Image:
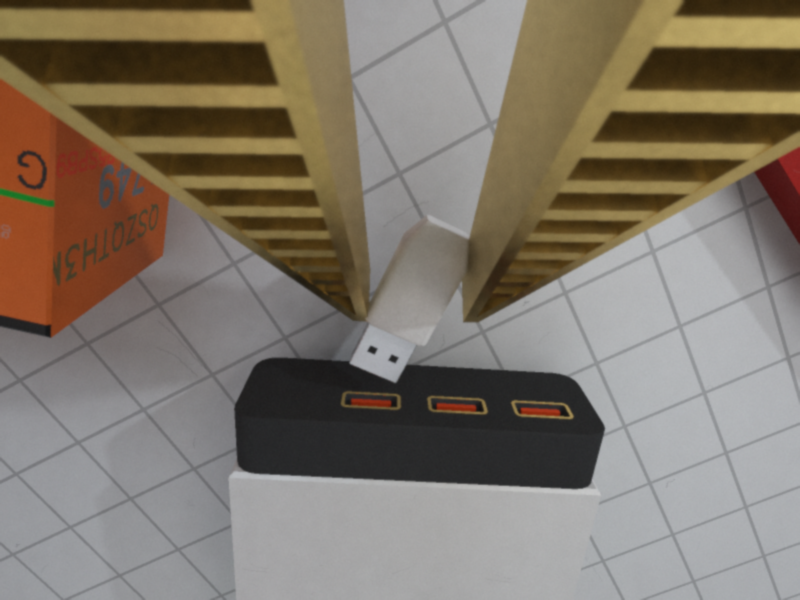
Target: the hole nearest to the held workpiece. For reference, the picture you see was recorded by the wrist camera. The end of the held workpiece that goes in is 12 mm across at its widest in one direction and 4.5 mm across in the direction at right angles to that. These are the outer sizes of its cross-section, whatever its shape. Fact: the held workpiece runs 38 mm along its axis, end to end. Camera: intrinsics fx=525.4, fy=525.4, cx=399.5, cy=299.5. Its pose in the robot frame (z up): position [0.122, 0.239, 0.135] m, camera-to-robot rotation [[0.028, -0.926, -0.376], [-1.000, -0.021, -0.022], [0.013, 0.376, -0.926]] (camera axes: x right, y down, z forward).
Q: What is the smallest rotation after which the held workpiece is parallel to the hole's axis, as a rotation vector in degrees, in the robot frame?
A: [0, 1, 22]
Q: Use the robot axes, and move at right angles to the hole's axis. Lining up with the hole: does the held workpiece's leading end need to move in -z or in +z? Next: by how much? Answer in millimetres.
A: 0 mm
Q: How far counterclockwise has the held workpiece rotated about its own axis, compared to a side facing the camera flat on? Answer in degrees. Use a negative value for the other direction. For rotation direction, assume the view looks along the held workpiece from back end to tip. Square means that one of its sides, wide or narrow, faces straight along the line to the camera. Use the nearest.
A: 10.8
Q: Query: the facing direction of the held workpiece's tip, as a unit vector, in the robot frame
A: [-0.91, 0.41, -0.01]
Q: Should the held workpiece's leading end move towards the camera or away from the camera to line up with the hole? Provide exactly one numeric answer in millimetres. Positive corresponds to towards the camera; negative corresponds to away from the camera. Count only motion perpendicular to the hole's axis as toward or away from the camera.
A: 0
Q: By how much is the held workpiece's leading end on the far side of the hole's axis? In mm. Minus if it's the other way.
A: 0
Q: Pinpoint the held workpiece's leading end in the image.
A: (373, 369)
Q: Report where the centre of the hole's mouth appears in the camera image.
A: (371, 400)
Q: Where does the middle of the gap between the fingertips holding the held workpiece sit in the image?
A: (415, 295)
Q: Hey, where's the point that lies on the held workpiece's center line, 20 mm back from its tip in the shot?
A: (410, 298)
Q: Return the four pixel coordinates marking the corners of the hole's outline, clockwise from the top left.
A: (345, 393), (397, 396), (397, 408), (344, 405)
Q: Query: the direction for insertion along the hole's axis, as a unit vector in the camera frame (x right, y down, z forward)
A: [-0.07, 0.92, 0.37]
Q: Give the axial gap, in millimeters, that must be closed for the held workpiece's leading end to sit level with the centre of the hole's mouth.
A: 9 mm
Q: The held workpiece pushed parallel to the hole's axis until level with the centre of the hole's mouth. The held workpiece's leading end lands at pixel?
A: (371, 400)
